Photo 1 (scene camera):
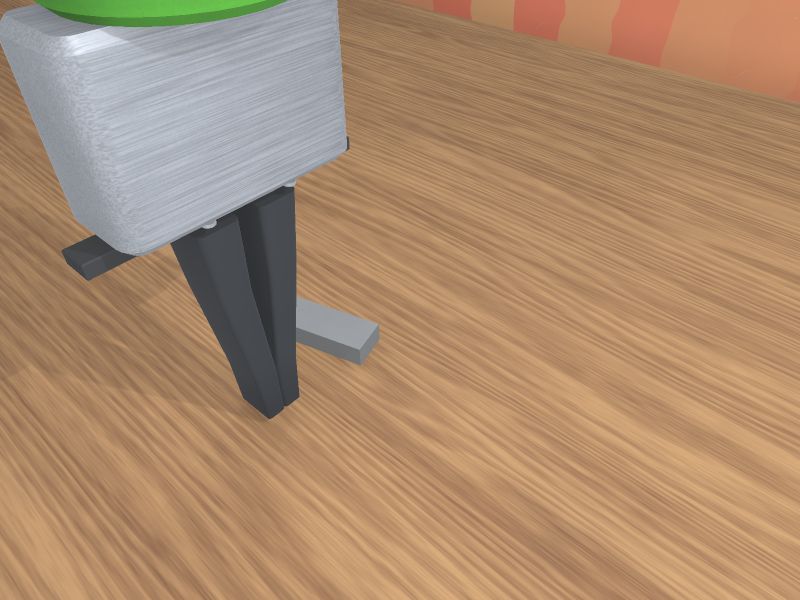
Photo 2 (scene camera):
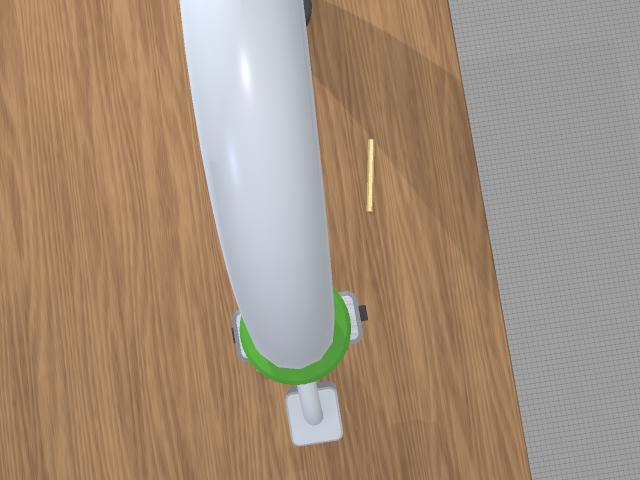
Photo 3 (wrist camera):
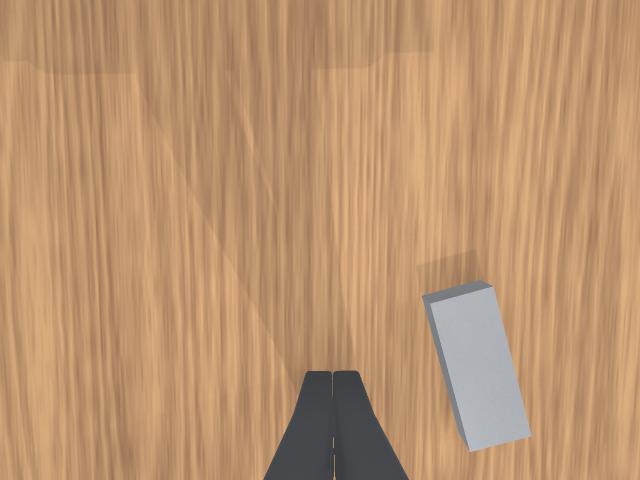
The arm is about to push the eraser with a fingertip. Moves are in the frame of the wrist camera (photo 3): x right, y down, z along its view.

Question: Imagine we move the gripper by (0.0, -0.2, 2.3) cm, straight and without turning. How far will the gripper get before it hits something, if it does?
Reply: About 0.6 cm

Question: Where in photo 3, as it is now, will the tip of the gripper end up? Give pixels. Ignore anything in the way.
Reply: (331, 371)

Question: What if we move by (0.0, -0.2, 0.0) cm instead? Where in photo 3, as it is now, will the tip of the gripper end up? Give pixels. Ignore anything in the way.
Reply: (332, 394)

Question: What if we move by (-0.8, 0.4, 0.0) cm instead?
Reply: (308, 410)
